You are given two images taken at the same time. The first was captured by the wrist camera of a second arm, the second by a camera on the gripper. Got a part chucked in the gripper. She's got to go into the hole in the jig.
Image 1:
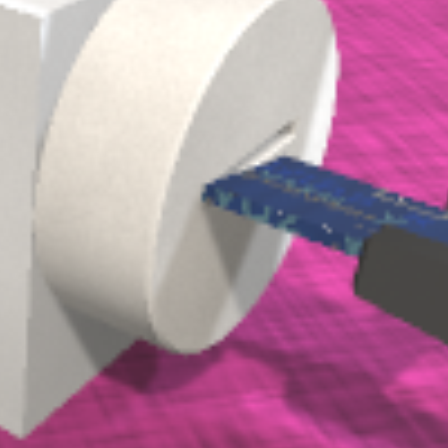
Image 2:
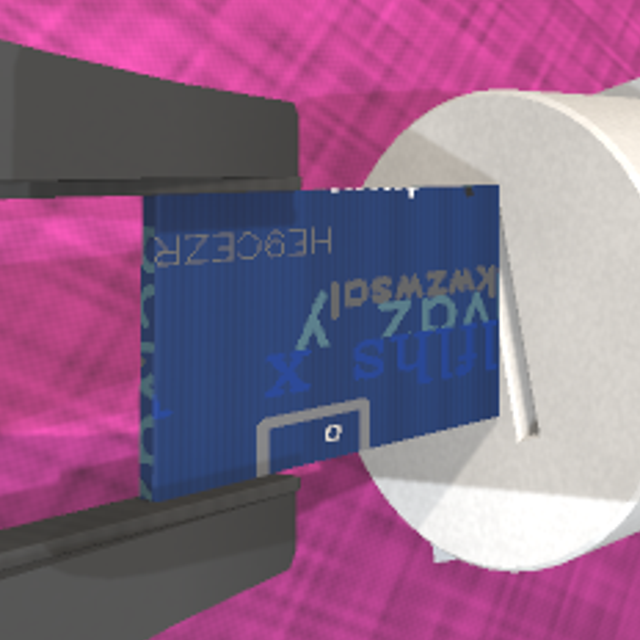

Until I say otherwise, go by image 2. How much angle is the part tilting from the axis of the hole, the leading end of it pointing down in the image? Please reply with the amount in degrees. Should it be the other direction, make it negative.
0
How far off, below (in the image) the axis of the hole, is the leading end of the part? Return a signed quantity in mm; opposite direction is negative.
-2
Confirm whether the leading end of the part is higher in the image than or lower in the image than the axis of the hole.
Higher
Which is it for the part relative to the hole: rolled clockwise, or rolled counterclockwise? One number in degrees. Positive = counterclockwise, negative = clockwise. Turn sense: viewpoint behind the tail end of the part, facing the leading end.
-14
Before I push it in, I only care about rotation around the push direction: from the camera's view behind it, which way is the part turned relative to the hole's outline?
Clockwise
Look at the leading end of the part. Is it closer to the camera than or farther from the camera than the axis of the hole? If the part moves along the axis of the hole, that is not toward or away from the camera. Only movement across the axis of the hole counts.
Farther
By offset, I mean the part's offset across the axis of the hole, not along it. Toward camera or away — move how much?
2 mm toward the camera.
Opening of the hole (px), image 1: (253, 159)
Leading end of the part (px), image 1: (244, 175)
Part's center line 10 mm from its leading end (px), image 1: (315, 201)
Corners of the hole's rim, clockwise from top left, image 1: (208, 187), (297, 119), (294, 135), (206, 204)
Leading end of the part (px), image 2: (493, 299)
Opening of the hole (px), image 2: (508, 319)
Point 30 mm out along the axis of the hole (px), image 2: (192, 369)
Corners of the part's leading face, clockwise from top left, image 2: (486, 184), (501, 184), (500, 416), (486, 414)
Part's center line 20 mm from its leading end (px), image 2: (301, 326)
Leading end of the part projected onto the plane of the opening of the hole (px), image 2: (494, 299)
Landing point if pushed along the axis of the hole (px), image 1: (243, 175)
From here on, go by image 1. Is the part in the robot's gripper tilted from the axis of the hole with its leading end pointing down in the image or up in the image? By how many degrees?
0°
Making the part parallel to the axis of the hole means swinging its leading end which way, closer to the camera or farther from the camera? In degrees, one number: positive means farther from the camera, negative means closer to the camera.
0
